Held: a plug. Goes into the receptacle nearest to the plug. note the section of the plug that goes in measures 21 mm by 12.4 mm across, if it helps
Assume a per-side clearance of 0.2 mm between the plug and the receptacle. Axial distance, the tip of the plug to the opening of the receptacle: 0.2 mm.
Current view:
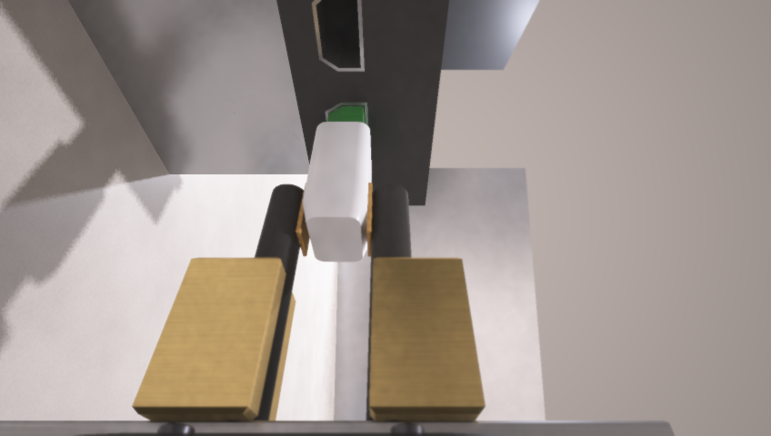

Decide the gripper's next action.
It's lined up and straight, so slide it straight in.
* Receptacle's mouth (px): (348, 130)
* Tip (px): (347, 130)
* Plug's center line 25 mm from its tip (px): (342, 178)
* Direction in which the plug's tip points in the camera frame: [0.00, -0.76, 0.65]
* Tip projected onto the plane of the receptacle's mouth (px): (347, 130)
